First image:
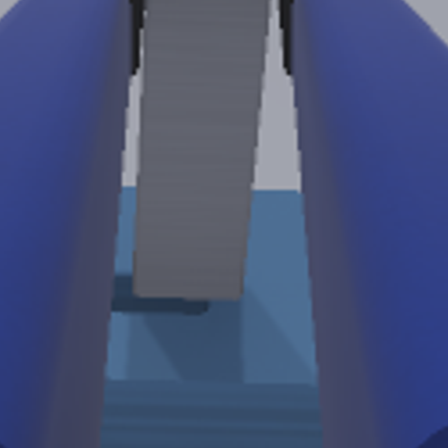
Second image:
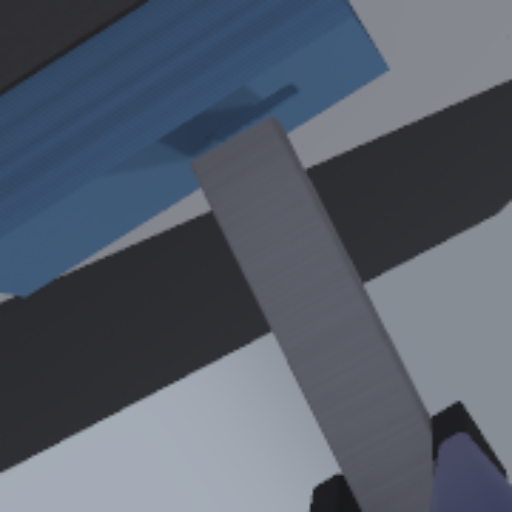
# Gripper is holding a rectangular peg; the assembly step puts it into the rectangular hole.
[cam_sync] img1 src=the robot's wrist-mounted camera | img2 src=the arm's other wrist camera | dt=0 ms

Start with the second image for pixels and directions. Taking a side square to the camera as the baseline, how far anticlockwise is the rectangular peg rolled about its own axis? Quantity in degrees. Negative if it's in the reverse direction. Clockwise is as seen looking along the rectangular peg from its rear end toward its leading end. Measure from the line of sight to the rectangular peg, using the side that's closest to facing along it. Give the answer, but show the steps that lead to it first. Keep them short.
Across its leading end, its midline runs from [194, 167] to [277, 120]
Square to the camera, that would run from [192, 165] to [279, 122]
So it's rolled about 10° anticlockwise
So: +10
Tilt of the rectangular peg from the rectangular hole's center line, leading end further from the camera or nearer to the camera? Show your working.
If it were straight, the rectangular peg would be seen about 74° from end-on
It's seen about 72° from end-on
Its rear end leans 74 - 72 = 2° nearer to the camera, so its leading end points further from the camera
So: Further
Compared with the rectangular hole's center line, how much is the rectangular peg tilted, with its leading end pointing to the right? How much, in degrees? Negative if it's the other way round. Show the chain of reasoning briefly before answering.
Leading end at [235, 144]
50 mm back along its center line: [402, 476]
If it were straight, that would be at [423, 466]
The difference has a component of 23.0 px to the left
At about 7.7 px/mm, that's 23.0 / 7.7 = 3.0 mm
Its rear end leans asin(3.0 / 50) = 3° that way, so its leading end points to the right
So: +3
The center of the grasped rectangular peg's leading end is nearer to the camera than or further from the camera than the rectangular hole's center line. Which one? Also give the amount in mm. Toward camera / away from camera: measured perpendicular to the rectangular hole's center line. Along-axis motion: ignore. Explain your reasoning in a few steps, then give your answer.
The second image: leading end at [235, 144], rectangular hole at [253, 114]
The first image: leading end at [187, 278], rectangular hole at [152, 292]
Let g be the gap along the axis, d the offset away from the second image's camera, and s the offset to the right in the second image
s ≈ -4.1 mm
In the second image it looks 2.2 mm out along the axis: 0.96 g + 0.28 d = 2.2
In the first image it looks 1.4 mm out along the axis: 0.68 g + 0.72 d + 0.14 s = 1.4
Solving: g = 2.1 mm, d = 0.8 mm
So: 0.8 mm further
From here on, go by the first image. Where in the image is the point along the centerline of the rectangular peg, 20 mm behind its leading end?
[195, 160]
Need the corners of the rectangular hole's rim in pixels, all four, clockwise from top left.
[98, 271], [208, 274], [207, 313], [94, 310]
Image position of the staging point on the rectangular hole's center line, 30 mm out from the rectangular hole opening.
[148, 101]
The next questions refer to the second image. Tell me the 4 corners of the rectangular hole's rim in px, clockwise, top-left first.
[206, 136], [291, 83], [300, 92], [218, 144]
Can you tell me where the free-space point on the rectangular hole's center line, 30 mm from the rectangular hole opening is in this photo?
[366, 305]
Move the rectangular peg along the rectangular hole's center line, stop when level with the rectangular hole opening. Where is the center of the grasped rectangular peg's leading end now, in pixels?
[228, 131]
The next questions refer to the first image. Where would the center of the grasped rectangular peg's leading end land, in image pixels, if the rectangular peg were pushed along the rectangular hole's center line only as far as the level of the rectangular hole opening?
[187, 291]
